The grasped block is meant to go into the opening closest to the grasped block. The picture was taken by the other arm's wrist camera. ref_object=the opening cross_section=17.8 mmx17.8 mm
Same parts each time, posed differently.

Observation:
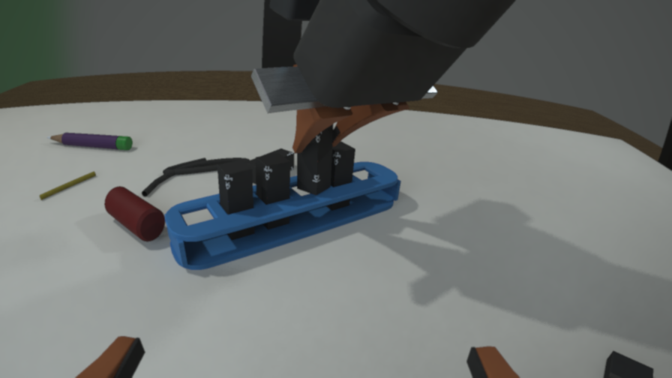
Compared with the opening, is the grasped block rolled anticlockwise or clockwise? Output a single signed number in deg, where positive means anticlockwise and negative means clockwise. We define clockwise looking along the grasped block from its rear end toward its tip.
21

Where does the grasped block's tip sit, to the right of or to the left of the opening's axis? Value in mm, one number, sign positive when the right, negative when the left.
5.3
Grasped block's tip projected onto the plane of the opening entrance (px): (313, 189)
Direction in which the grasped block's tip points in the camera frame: [-0.05, 0.90, 0.42]

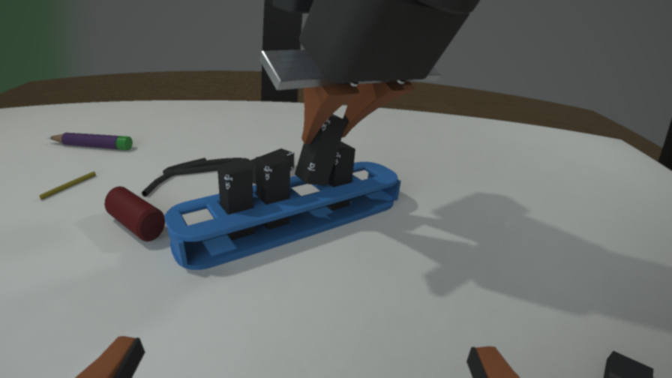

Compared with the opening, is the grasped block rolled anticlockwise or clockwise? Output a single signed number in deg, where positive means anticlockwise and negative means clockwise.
-2

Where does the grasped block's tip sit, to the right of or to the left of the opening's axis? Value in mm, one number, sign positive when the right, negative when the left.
2.6
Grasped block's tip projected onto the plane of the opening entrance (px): (309, 189)
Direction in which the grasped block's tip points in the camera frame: [-0.30, 0.91, 0.29]

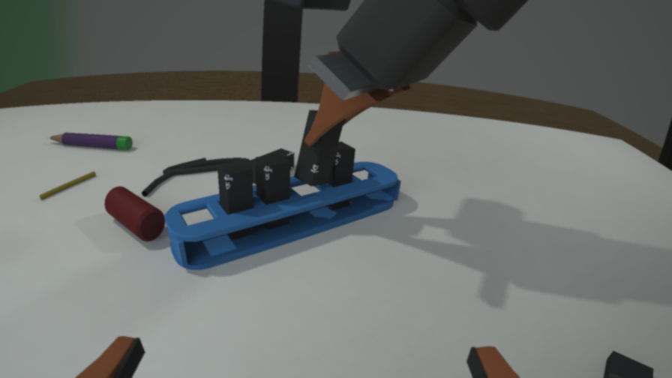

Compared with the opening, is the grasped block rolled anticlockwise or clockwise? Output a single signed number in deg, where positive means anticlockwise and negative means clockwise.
12

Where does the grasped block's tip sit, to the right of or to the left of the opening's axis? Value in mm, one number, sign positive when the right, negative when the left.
3.1
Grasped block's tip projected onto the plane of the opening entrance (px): (310, 191)
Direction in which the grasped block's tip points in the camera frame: [-0.24, 0.91, 0.33]
